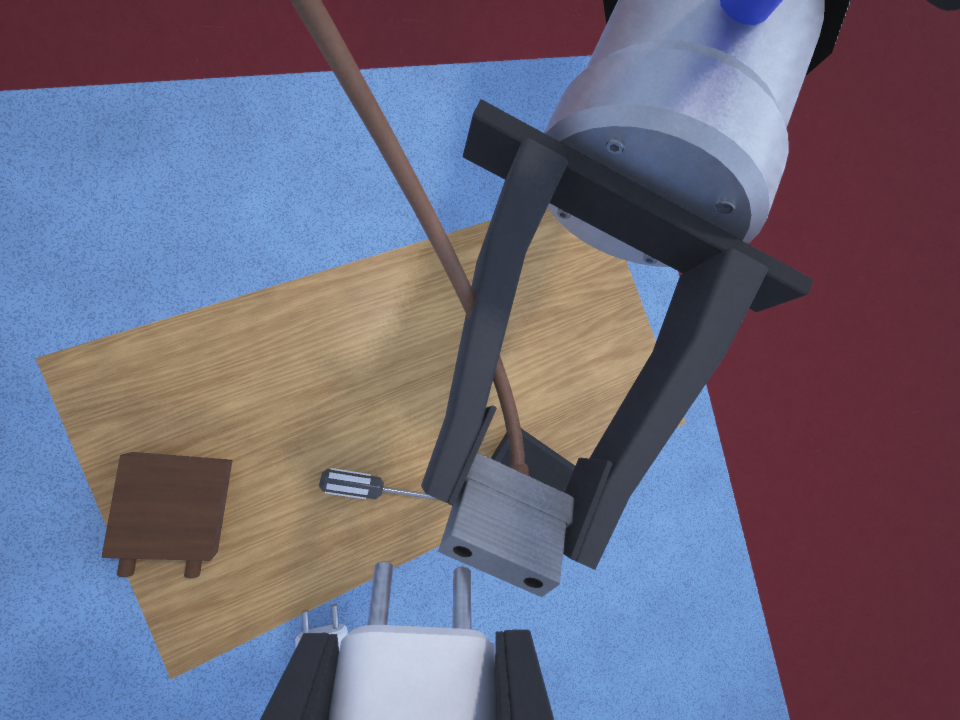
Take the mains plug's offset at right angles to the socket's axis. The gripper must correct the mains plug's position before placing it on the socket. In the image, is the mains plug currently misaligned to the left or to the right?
To the left
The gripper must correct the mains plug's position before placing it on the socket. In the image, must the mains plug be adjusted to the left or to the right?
To the right
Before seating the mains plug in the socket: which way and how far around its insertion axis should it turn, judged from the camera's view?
clockwise 10.1°
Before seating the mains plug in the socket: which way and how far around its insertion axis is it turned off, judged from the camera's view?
counterclockwise 10.1°
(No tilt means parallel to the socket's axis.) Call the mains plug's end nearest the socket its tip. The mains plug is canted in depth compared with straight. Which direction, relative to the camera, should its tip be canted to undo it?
Away from the camera
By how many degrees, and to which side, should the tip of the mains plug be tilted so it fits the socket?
14.7° to the right
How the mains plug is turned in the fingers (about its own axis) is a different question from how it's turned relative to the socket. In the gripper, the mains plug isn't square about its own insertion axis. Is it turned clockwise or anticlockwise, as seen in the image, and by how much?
clockwise, 11.7°
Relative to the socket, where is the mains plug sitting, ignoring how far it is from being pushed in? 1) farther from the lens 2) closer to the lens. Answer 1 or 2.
1
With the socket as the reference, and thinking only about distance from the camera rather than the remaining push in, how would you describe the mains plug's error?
Further from the camera than the target
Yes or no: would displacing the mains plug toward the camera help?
Yes
